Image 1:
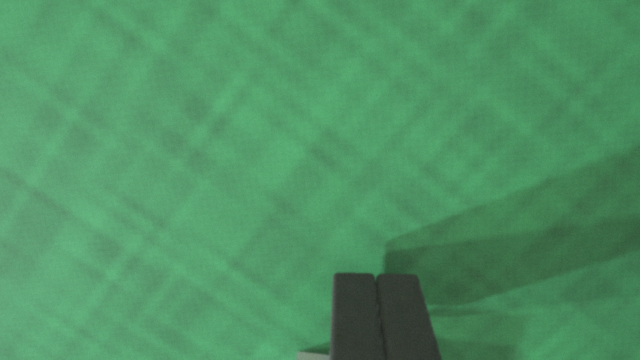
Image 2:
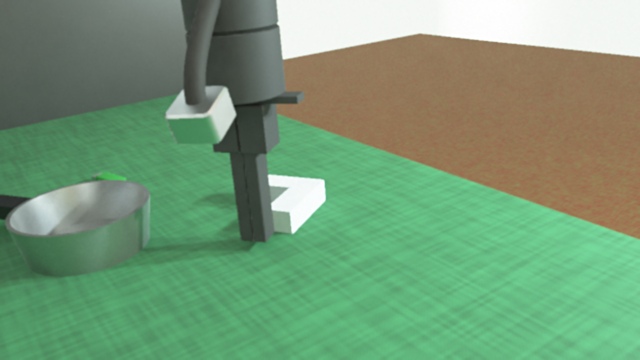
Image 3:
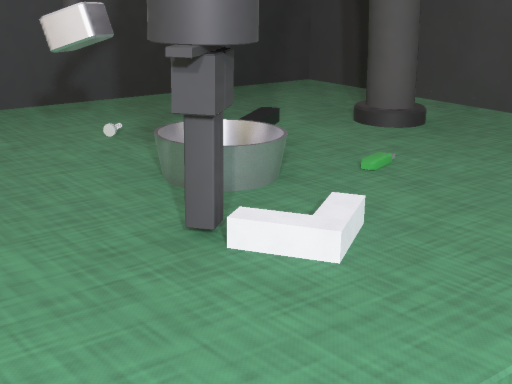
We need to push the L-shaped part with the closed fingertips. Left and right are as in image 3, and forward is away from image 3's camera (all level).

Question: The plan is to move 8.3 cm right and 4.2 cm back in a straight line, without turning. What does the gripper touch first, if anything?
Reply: The L-shaped part
